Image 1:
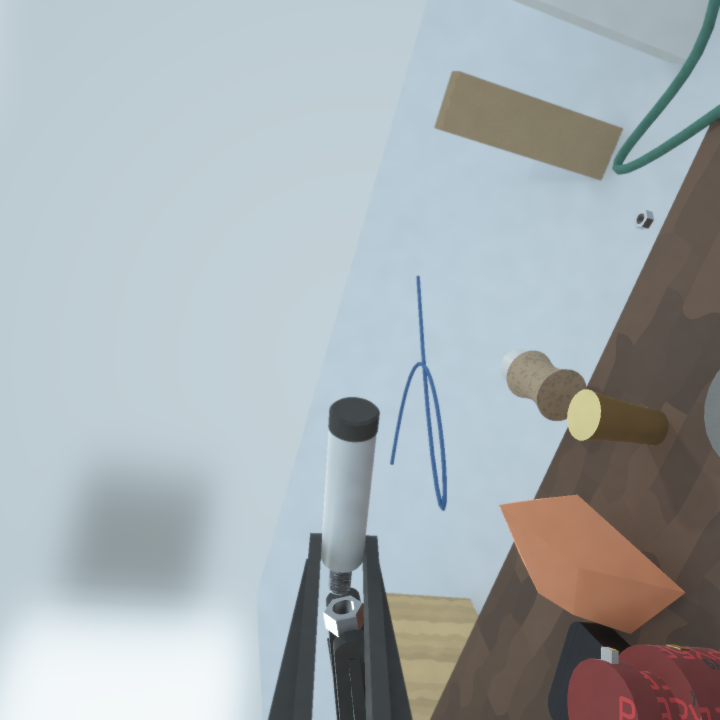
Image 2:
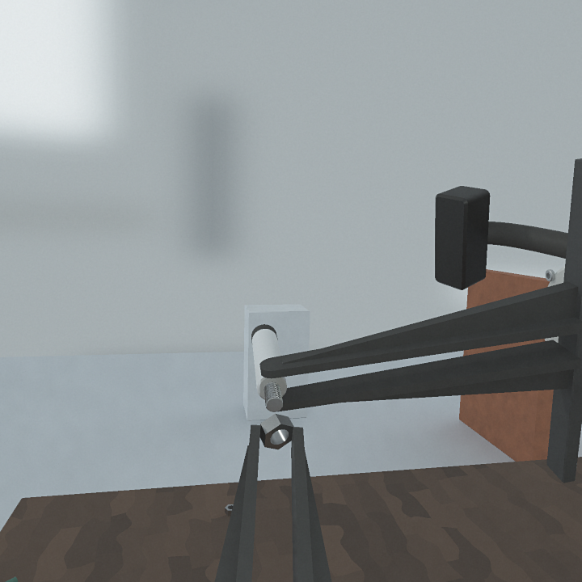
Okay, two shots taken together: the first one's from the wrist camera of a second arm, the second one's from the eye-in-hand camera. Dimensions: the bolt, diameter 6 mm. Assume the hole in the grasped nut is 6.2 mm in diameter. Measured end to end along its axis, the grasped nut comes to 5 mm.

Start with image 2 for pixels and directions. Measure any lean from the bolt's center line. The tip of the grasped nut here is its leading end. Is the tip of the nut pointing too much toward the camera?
Yes
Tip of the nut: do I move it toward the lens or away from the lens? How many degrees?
Away from the lens, 12.5°
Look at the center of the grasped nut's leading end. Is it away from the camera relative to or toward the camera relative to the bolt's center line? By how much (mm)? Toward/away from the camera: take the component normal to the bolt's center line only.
2 mm away
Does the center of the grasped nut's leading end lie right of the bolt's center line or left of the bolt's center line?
Left
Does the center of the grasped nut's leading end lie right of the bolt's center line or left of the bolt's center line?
Left
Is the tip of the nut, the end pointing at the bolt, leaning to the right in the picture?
No
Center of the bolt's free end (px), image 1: [339, 586]
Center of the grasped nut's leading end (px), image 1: [343, 607]
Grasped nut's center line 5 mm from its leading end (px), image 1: [346, 623]
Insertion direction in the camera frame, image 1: [0.08, -0.88, -0.47]
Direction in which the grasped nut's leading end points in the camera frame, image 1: [-0.14, -0.97, -0.22]
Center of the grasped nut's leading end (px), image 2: [273, 425]
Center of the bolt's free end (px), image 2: [274, 405]
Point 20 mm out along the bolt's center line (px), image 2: [280, 442]
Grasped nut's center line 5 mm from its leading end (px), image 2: [279, 436]
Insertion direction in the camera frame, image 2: [-0.12, -0.34, 0.93]
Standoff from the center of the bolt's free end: 9 mm
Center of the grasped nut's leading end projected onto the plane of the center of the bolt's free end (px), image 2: [271, 409]
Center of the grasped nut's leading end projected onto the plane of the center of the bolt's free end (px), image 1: [345, 583]
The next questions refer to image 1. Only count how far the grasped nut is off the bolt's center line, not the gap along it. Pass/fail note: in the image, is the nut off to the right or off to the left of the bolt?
Off to the right
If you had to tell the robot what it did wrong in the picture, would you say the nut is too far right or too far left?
I'd say it's too far right.
